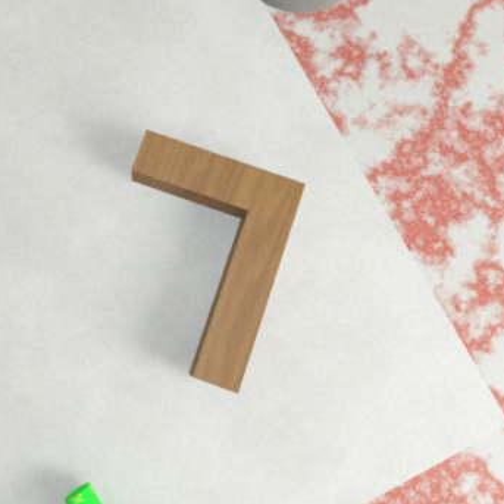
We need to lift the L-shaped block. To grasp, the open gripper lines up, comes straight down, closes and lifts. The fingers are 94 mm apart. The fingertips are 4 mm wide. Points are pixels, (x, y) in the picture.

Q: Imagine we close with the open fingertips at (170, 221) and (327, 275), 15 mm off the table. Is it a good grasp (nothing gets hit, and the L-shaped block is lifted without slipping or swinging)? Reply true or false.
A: true
